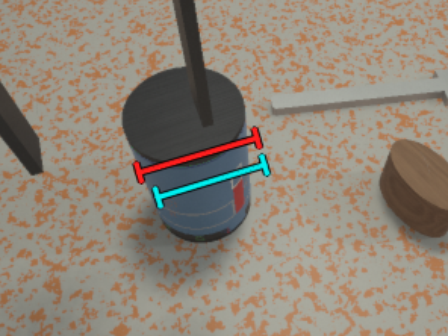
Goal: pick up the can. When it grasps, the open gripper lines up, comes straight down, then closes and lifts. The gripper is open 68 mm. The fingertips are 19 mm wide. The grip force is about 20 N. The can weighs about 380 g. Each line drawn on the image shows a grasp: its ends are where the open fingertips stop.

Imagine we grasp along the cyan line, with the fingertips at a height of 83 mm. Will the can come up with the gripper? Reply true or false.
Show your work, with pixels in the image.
Open fingertips: [157, 197] and [264, 164]
Way in: clear.
The fingers overlap it by 27 mm from their tips.
They meet a corner or a slope.
That's too steep for friction to hold.
Answer: false
